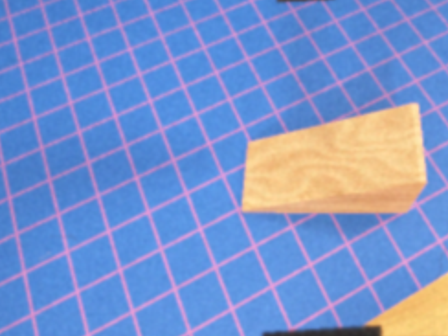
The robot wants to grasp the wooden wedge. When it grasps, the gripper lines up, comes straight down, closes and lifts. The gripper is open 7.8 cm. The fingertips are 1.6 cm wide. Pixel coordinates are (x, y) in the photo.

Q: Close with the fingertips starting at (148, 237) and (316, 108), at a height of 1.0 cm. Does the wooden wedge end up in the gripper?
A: No
